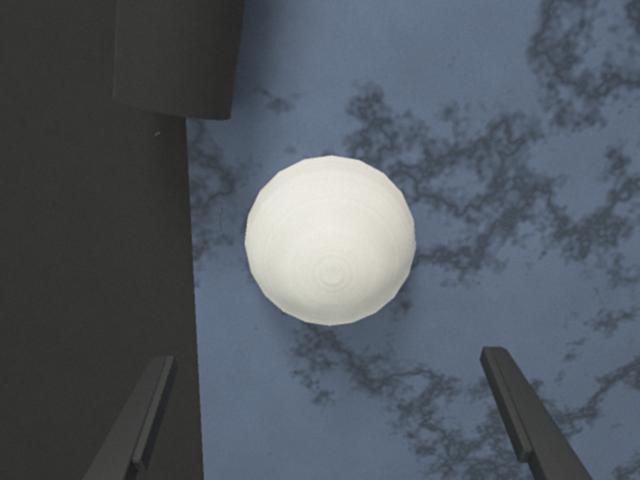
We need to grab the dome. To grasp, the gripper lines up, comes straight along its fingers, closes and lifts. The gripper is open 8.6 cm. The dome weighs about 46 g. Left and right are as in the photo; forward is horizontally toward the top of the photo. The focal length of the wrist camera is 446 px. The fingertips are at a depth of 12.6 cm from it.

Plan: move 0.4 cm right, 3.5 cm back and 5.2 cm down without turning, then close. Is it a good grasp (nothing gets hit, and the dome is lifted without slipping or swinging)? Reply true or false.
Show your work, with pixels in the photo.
Open fingertips: (232, 357) and (437, 351)
Their height above the table: 0.7 cm
Way in: clear.
Between the pads: nothing. They close 1.6 cm to the side of it.
Answer: false

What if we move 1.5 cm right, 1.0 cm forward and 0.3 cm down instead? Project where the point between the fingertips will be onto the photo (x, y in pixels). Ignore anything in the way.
(382, 319)

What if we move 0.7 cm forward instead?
(328, 335)

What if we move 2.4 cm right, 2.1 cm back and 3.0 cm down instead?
(392, 357)
